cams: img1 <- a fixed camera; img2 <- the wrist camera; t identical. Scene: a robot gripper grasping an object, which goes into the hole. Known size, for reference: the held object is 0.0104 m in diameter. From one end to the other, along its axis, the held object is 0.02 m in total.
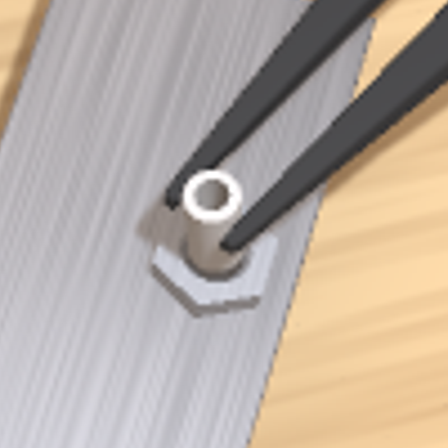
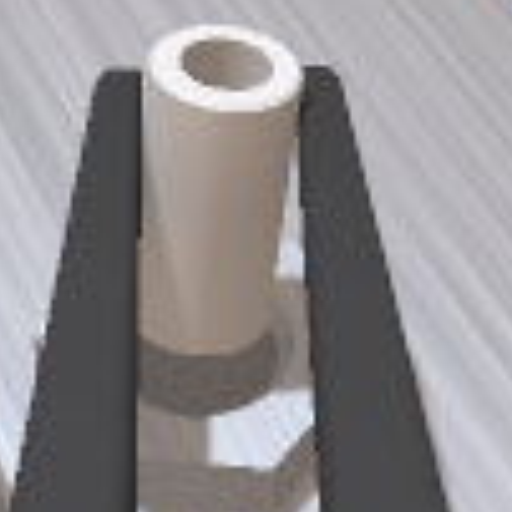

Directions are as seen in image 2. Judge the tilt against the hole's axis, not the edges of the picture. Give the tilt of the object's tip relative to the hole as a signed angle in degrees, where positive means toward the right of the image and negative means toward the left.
-7°

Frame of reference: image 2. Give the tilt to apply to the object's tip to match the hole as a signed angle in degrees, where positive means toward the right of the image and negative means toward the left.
+7°

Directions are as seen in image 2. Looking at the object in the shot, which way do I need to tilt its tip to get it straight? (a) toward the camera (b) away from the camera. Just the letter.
b

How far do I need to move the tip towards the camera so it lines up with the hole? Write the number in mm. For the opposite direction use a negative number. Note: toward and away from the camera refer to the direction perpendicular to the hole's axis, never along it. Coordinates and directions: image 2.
0.7

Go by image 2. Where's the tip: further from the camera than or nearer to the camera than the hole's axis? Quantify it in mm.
Further, 0.7 mm
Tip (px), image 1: [216, 246]
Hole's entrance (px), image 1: [215, 250]
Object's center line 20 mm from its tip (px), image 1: [211, 195]
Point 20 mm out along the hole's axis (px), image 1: [233, 196]
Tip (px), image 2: [196, 307]
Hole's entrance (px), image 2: [199, 342]
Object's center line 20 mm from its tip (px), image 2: [226, 65]
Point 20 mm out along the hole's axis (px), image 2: [192, 132]
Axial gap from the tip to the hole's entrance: 2.8 mm
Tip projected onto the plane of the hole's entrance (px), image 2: [197, 334]
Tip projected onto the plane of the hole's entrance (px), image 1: [214, 253]

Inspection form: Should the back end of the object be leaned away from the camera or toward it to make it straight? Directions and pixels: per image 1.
The back end should be leaned 5° away from the camera.

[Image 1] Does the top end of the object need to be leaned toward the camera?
No
